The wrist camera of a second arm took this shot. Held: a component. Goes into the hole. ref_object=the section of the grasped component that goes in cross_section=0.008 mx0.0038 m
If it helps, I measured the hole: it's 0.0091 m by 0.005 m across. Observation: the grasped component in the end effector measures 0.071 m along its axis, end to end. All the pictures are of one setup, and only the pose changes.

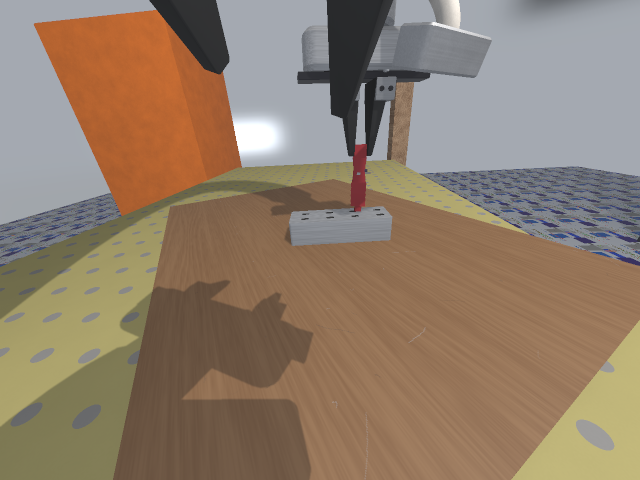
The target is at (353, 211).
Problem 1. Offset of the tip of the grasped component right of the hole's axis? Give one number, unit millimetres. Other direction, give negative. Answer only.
+5

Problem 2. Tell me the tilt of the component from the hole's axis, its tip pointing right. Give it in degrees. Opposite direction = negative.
-1

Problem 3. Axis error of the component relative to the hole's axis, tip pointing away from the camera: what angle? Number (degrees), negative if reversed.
0

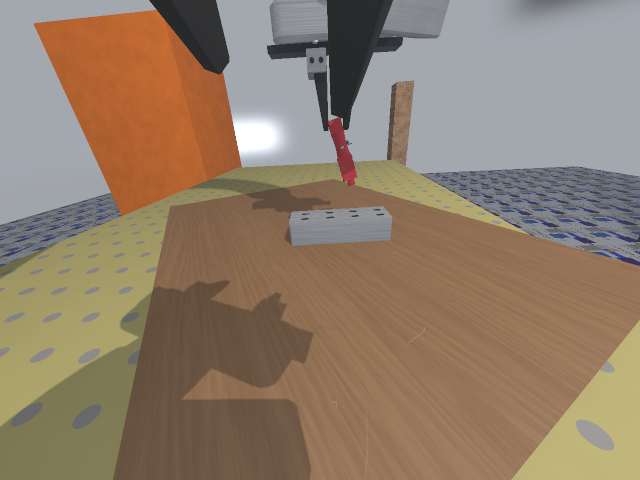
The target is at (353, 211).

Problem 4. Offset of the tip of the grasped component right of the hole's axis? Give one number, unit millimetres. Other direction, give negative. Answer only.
-1

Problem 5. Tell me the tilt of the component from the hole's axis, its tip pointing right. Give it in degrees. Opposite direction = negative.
+16

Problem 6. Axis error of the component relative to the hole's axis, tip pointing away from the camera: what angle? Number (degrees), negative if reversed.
+2

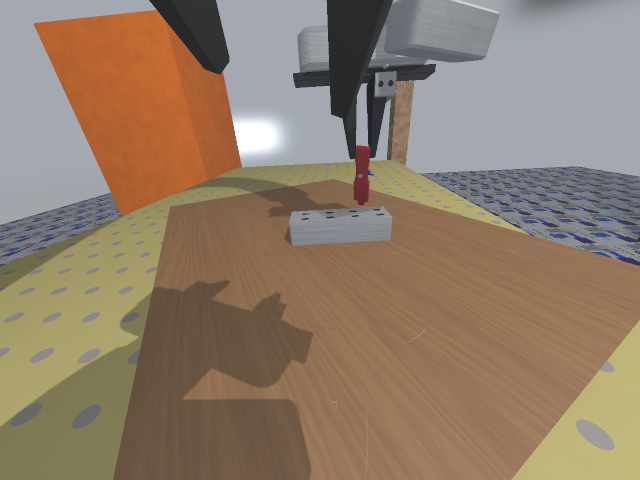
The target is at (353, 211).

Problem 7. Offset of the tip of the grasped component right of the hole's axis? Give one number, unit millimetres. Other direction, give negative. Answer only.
+9

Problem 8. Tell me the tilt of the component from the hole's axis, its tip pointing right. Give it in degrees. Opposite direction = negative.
0

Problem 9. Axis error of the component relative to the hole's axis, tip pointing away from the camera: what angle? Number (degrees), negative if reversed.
+26

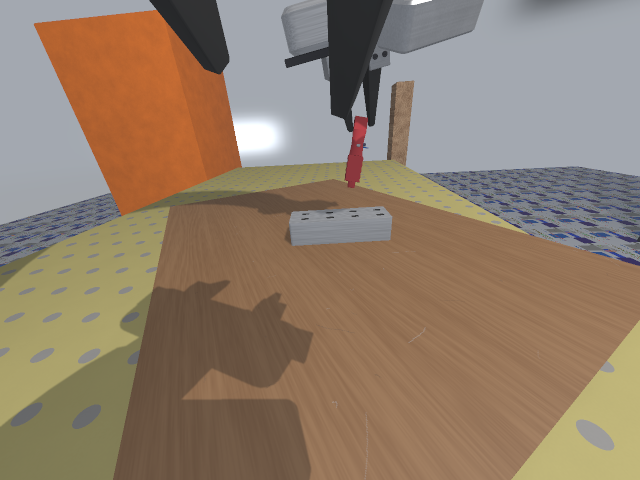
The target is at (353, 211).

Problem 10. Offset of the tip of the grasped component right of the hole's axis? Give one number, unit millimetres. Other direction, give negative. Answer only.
-2

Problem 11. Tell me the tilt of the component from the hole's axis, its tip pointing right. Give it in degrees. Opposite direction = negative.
-9

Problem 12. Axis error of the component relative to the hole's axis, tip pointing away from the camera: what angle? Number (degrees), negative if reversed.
-15

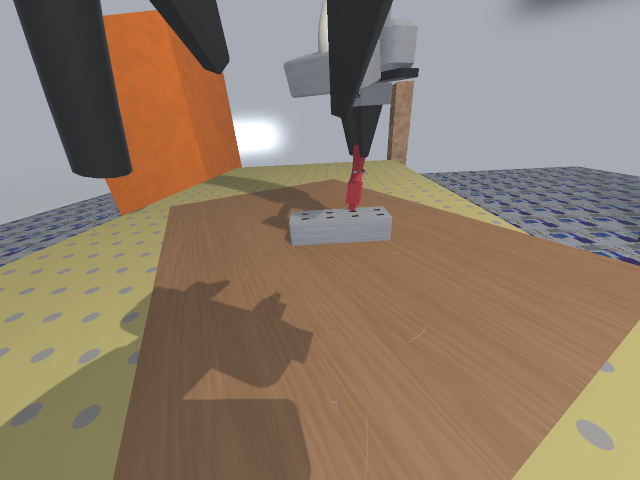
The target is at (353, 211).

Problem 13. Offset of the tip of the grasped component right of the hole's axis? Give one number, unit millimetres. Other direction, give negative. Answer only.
-2

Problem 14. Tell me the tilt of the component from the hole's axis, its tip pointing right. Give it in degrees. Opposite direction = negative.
-8

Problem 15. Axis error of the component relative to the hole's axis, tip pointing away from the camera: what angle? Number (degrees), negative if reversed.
-9

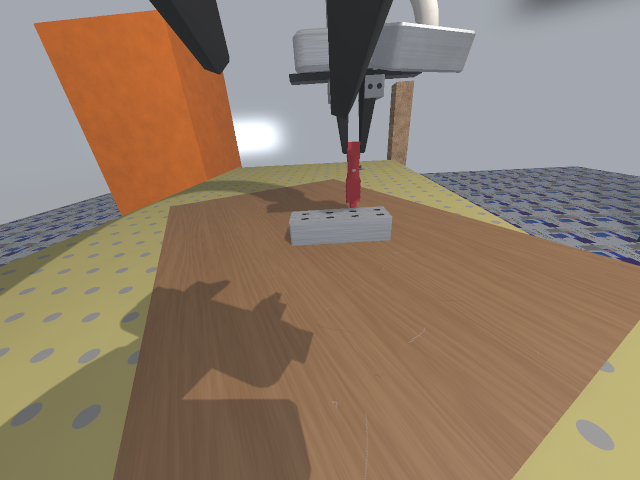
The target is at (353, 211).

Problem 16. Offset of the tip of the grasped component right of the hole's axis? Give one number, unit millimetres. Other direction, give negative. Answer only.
0

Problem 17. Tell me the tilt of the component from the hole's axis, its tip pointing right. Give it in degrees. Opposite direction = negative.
0

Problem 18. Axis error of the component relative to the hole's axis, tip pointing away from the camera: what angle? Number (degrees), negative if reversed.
0

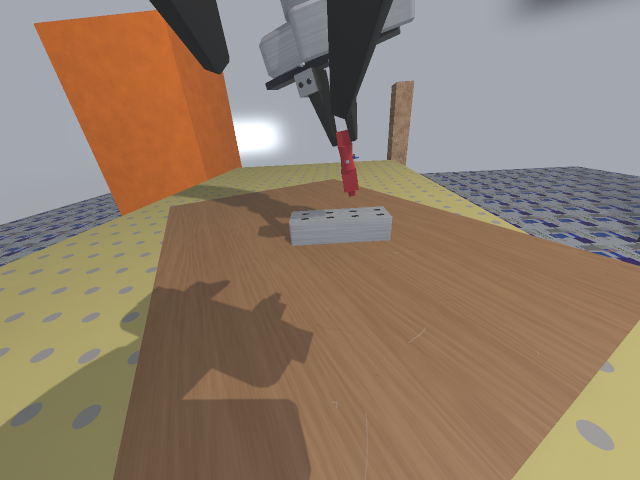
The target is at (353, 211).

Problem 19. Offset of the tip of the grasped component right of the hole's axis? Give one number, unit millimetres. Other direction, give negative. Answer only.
-1

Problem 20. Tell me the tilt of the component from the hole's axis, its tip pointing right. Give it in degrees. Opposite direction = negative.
+7

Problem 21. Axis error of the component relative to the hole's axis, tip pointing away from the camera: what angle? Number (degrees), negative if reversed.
+17

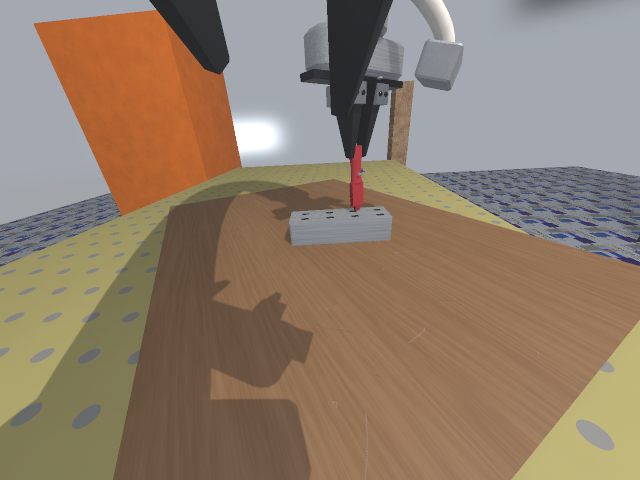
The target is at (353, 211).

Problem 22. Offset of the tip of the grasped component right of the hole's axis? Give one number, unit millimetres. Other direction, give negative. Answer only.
+5

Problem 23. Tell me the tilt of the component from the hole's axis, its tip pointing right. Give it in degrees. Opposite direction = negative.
+2

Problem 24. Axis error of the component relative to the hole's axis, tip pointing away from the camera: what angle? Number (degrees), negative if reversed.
+3
